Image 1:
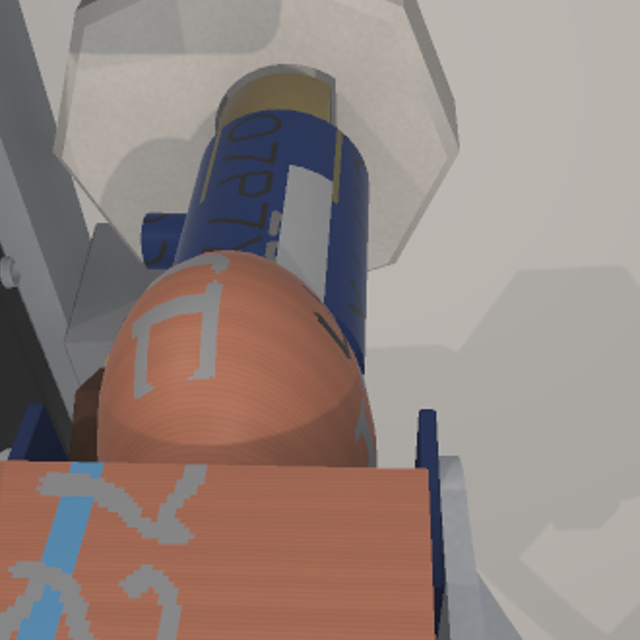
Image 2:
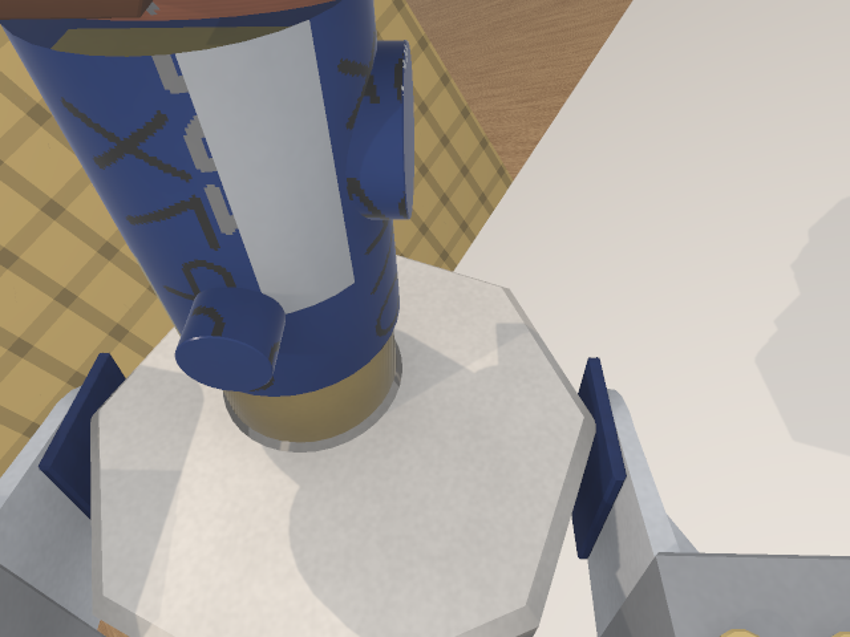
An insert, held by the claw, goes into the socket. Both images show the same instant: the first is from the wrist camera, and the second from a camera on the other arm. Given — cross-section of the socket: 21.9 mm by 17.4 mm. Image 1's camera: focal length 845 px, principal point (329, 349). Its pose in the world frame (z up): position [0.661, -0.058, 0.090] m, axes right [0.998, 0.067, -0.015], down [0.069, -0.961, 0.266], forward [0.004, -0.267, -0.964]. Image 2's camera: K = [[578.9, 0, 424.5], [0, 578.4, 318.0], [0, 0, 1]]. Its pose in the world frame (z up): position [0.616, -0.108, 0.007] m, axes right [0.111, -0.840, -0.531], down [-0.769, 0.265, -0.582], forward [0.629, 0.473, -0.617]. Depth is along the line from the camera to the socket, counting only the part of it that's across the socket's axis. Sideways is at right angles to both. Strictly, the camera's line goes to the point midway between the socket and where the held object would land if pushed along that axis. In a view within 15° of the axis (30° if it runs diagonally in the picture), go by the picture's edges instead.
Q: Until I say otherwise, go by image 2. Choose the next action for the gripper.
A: It's lined up and straight, so push it straight in.
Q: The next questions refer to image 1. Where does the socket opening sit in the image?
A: (291, 135)
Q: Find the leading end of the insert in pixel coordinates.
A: (291, 136)
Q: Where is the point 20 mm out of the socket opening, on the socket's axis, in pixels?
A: (279, 222)
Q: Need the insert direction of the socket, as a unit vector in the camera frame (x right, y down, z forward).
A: [0.05, -0.72, 0.69]
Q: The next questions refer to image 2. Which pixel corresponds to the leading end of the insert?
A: (313, 370)
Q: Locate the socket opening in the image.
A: (313, 370)
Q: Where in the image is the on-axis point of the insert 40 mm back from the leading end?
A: (212, 42)
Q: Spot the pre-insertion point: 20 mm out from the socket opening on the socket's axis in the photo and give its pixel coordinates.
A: (277, 253)
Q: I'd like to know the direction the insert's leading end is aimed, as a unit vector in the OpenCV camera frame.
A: [0.02, 0.64, 0.77]
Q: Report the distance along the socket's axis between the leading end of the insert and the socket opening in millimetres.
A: 0.1 mm
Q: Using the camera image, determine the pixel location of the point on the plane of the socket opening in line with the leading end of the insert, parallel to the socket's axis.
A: (313, 370)
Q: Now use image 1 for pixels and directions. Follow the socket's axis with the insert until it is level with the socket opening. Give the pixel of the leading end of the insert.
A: (291, 135)
